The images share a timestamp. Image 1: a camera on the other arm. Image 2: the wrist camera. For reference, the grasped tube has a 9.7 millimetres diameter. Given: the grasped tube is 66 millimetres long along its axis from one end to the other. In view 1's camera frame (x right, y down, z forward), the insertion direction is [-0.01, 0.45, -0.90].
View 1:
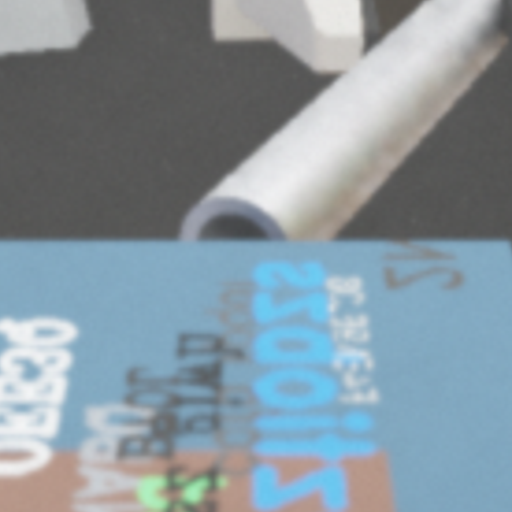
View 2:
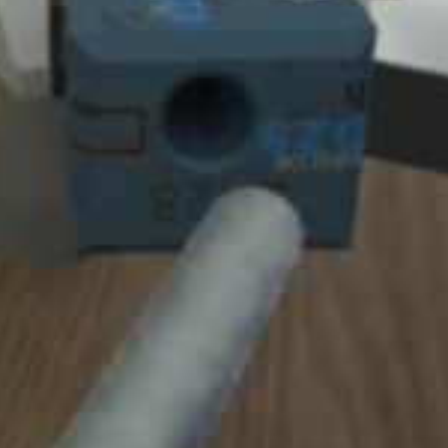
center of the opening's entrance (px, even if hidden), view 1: (259, 362)
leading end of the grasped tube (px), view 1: (235, 253)
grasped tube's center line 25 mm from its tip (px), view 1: (344, 145)
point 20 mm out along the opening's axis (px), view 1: (258, 237)
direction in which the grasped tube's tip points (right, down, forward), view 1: [-0.39, 0.42, -0.82]
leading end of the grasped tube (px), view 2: (253, 232)
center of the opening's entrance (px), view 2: (209, 123)
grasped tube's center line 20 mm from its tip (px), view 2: (195, 336)
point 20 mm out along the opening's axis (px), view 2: (234, 205)
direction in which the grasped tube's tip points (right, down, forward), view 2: [0.39, -0.46, 0.80]
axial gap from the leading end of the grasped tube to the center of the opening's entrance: 21.7 mm
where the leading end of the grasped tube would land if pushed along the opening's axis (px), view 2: (223, 141)
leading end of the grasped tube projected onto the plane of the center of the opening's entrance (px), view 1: (232, 391)
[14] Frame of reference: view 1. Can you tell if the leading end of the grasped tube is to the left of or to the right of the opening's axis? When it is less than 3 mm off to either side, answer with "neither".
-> neither
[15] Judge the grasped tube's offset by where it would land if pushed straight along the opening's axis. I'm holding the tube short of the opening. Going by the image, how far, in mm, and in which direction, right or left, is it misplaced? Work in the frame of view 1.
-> 1.7 mm, left
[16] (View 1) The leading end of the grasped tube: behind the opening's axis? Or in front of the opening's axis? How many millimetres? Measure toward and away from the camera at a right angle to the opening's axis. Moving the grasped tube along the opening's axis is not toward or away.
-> 2.2 mm behind
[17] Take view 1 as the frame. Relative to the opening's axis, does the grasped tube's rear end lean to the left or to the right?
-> right
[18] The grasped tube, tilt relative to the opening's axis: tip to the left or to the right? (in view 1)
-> left
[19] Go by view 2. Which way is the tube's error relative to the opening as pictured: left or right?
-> Right
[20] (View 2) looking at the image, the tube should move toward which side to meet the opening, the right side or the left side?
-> the left side
